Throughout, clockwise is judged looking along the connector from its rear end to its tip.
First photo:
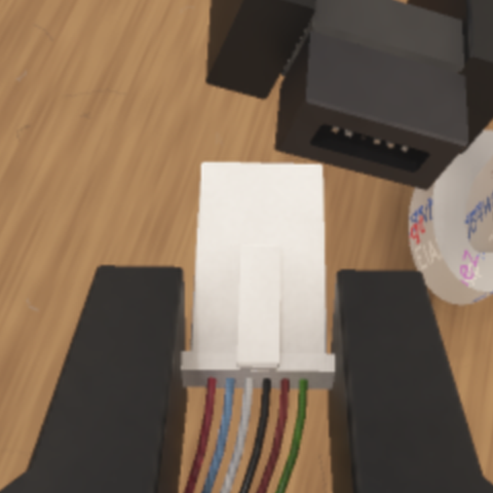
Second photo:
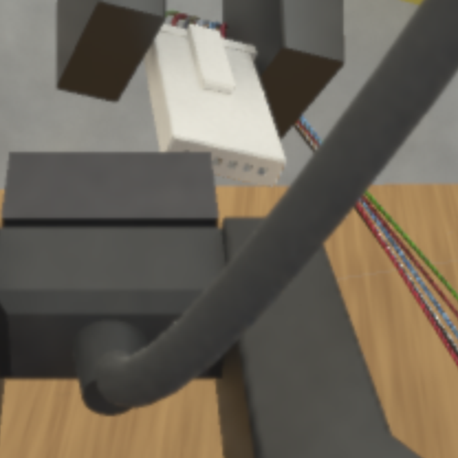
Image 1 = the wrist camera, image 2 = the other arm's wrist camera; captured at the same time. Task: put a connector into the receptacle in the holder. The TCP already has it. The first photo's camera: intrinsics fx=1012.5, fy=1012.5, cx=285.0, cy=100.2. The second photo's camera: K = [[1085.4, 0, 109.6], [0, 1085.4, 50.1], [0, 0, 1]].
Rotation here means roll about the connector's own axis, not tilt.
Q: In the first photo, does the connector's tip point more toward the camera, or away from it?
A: away
